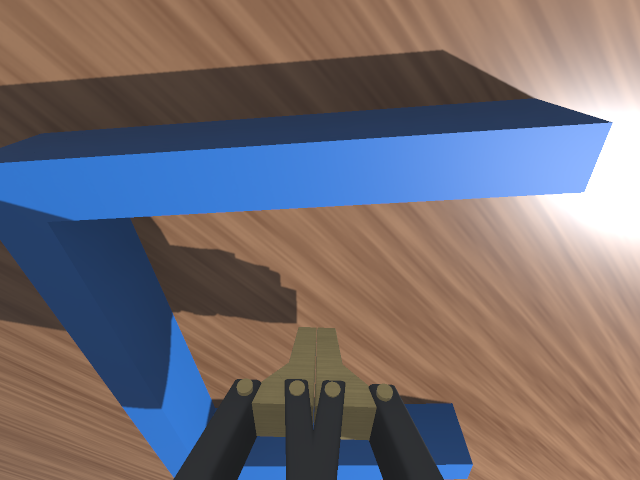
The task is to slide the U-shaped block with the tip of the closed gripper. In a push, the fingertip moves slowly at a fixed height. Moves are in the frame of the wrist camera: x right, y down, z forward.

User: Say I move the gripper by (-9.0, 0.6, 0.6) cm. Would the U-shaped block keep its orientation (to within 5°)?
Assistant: Yes.
